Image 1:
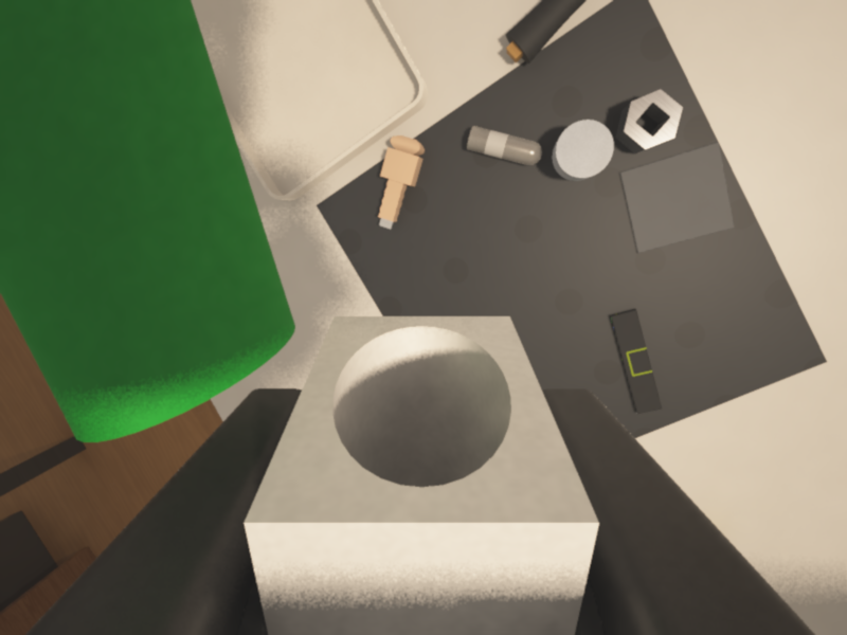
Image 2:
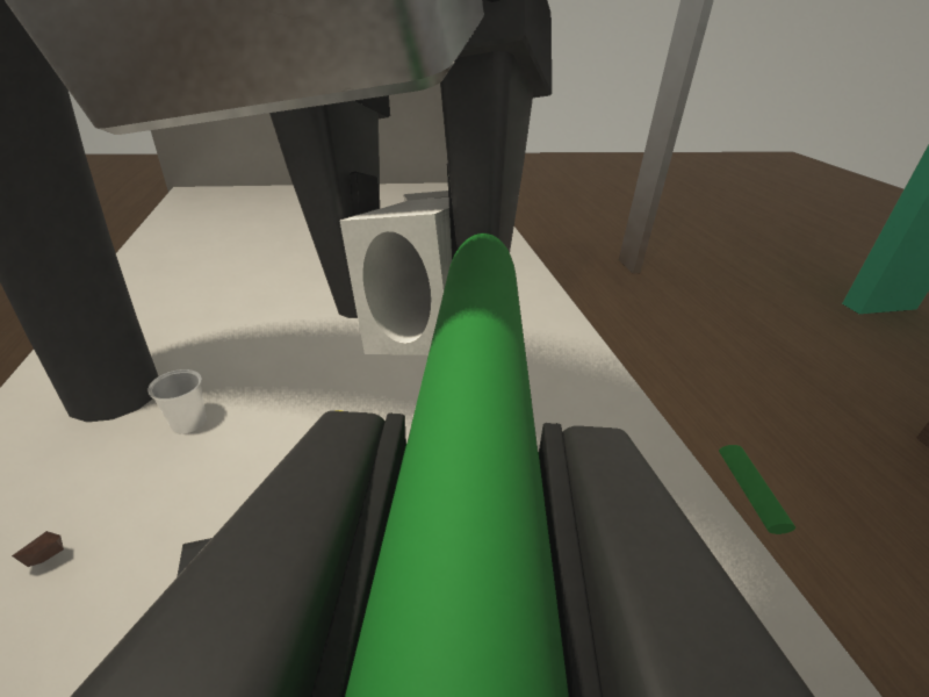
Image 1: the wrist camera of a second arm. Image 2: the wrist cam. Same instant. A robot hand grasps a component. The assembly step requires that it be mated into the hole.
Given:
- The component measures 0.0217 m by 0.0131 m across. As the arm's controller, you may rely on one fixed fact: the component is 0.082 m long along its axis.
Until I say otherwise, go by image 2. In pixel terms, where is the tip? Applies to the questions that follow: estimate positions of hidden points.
(481, 291)

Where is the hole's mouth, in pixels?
(396, 289)

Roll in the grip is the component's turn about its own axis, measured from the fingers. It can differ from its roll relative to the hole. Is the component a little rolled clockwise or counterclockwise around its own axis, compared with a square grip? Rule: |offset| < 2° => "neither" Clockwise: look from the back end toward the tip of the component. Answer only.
neither

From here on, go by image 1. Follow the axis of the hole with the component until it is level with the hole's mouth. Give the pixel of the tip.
(209, 383)

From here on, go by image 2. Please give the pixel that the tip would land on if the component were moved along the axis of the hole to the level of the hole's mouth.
(483, 288)

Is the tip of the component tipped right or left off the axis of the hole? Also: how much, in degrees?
13° left

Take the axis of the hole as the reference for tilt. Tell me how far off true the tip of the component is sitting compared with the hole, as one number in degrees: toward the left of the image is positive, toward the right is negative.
13°

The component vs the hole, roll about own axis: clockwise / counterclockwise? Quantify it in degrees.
9° clockwise

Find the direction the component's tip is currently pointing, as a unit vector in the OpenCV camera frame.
[0.05, -0.46, 0.89]

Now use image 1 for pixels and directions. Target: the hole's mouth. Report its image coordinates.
(422, 384)

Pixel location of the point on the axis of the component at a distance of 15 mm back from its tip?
(131, 179)

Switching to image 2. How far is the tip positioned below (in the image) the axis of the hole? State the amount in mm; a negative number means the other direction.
-2

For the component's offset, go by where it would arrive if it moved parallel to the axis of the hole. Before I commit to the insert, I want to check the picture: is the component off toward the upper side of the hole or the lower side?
It's off toward the upper side in the picture.

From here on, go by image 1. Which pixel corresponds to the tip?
(205, 364)

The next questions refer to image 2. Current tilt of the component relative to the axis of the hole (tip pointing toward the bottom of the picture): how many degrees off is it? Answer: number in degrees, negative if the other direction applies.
-5

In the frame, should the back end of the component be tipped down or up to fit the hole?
up

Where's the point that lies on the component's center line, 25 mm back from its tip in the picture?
(477, 354)

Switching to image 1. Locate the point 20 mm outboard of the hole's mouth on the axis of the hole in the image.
(422, 126)

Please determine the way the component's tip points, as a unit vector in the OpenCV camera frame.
[0.21, 0.93, 0.30]

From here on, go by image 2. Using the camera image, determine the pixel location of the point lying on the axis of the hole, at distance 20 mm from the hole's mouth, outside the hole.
(348, 322)

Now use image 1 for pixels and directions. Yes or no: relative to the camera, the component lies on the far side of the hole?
Yes

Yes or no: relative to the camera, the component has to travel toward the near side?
Yes
